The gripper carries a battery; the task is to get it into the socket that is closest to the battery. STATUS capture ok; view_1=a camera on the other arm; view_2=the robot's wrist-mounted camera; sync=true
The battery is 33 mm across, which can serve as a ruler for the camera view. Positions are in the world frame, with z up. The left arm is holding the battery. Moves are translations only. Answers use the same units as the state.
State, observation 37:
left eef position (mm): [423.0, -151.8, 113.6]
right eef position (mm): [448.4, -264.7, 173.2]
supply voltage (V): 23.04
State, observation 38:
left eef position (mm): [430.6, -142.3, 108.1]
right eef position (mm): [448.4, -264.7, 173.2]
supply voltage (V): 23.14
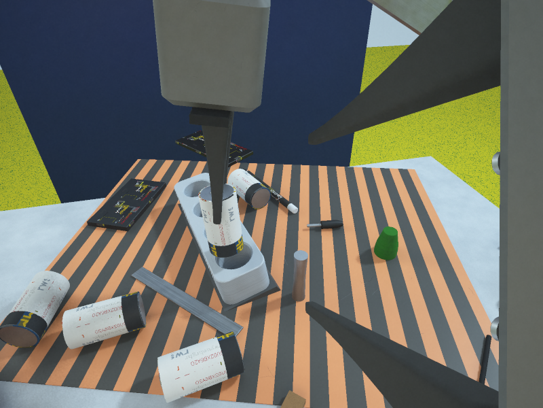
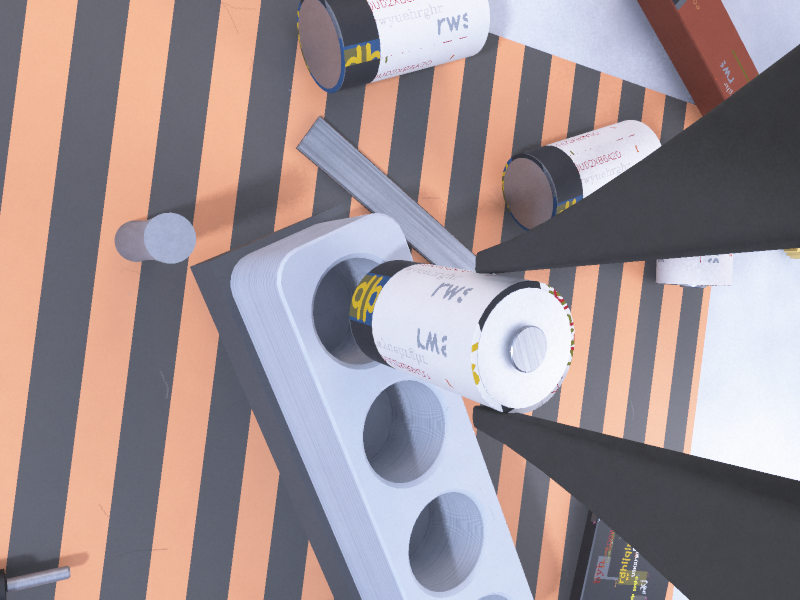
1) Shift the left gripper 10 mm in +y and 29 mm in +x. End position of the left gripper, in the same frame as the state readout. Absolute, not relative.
[459.6, -132.3, 108.1]
